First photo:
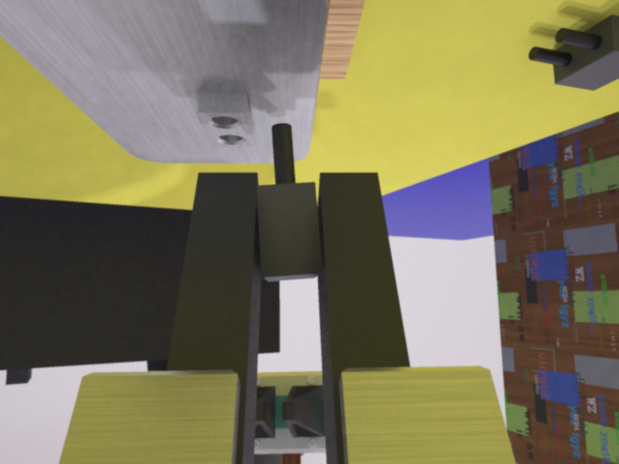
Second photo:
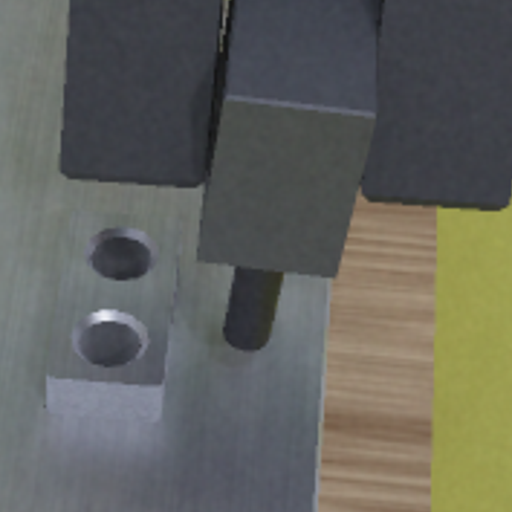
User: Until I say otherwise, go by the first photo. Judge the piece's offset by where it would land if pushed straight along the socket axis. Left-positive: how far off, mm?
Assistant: -13.4 mm
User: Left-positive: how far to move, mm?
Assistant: 13.4 mm
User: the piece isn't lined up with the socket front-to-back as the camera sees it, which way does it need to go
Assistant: back, away from the camera
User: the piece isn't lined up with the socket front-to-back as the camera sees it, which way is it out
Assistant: forward, toward the camera
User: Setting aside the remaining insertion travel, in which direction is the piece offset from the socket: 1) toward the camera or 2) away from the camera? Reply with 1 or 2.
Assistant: 1
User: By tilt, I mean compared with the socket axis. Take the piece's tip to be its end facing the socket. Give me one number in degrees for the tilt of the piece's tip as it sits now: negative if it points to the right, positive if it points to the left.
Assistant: +4°
